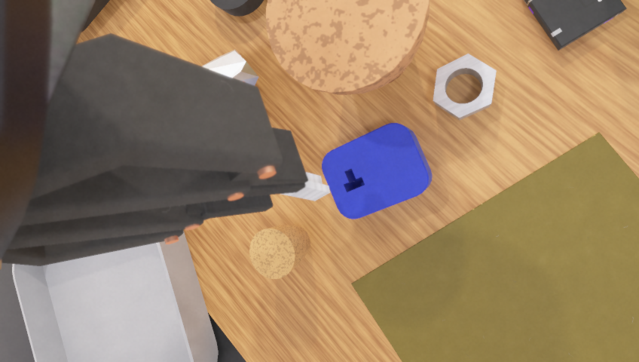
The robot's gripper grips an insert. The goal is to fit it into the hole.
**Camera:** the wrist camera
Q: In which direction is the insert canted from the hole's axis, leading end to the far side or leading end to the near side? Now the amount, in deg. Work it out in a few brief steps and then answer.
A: Leading end at (320, 187)
10 mm back along its center line: (302, 182)
If it were straight, that would be at (311, 189)
The difference has a component of 8.5 px to the far side
At about 2.33 px/mm, that's 8.5 / 2.33 = 3.6 mm
Its back end leans asin(3.6 / 10) = 21° that way, so its leading end points to the near side
=> 21 degrees to the near side

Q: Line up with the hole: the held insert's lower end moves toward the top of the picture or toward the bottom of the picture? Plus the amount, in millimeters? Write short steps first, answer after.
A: Leading end at (320, 187), hole at (351, 179)
Gap along the axis ≈ 36.3 mm
Pushed straight in, it lands at (345, 181)
Its miss has a component of 0.8 px toward the bottom of the picture
Scale that way ≈ 1.98 px/mm
Offset = 0.8 / 1.98 = 0.4 mm
=> 0.4 mm up

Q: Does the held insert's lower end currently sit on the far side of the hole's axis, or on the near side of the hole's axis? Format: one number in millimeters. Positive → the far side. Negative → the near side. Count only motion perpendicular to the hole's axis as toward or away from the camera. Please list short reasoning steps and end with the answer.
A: Leading end at (320, 187), hole at (351, 179)
Gap along the axis ≈ 36.3 mm
Pushed straight in, it lands at (345, 181)
Its miss has a component of 6.5 px to the far side
Scale that way ≈ 1.91 px/mm
Offset = 6.5 / 1.91 = 3.4 mm
=> 3.4

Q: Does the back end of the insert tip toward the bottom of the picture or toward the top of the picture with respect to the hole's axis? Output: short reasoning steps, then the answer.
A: Leading end at (320, 187)
10 mm back along its center line: (302, 182)
If it were straight, that would be at (311, 189)
The difference has a component of 8.1 px toward the top of the picture
At about 2.54 px/mm, that's 8.1 / 2.54 = 3.2 mm
Its back end leans asin(3.2 / 10) = 19° that way, so its leading end points toward the bottom of the picture
=> Up

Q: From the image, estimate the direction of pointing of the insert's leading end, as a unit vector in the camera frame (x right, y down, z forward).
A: [0.72, 0.18, 0.67]

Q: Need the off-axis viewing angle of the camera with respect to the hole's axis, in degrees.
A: 16

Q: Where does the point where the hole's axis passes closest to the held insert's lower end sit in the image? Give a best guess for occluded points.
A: (327, 184)
